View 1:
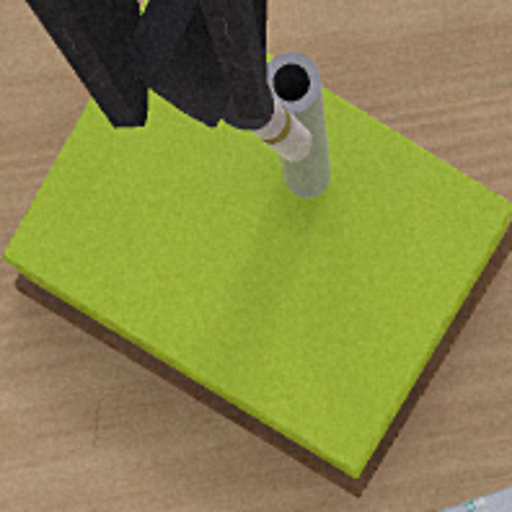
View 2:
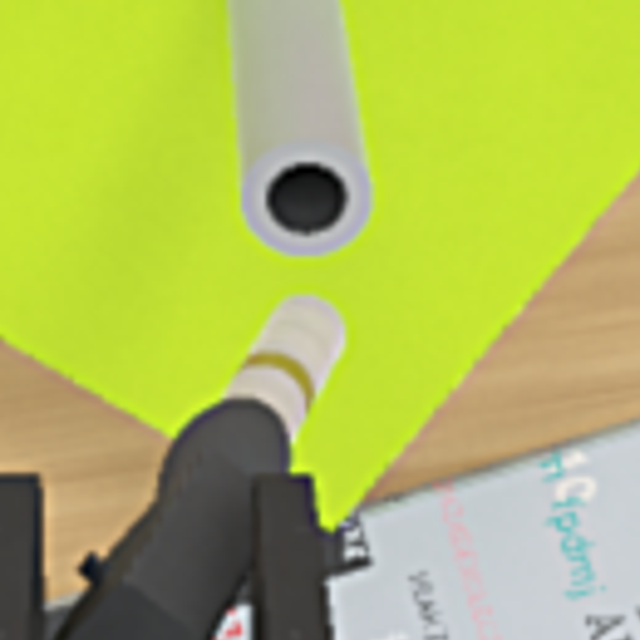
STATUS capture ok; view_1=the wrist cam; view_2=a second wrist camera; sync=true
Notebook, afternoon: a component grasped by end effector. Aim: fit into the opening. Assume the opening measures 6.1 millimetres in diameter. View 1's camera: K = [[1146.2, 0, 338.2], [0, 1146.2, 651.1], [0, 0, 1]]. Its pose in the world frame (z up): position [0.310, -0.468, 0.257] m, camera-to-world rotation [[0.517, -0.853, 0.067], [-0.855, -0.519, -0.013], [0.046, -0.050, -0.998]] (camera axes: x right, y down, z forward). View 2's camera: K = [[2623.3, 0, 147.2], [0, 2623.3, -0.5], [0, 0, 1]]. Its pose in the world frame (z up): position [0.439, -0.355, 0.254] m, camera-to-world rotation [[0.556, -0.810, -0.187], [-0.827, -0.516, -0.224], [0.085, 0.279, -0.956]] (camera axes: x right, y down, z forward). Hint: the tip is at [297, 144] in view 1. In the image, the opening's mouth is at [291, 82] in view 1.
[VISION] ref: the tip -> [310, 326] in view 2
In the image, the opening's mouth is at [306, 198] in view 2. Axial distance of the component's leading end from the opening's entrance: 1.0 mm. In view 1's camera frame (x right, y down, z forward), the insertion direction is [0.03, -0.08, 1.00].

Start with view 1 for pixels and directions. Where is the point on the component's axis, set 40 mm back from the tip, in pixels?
[178, 42]
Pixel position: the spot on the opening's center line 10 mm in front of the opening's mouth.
[286, 55]
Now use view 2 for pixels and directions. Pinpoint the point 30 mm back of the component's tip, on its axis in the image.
[184, 545]
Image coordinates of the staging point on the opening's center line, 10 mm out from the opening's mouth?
[314, 265]
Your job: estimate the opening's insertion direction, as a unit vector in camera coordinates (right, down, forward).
[0.00, -0.40, 0.92]
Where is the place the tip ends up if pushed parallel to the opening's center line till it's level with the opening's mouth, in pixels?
[309, 319]
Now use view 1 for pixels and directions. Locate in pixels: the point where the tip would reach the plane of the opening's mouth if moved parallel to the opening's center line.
[297, 146]
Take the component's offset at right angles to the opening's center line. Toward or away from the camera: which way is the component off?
Toward the camera
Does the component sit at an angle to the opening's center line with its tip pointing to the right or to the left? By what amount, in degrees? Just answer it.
right, 18.7 deg
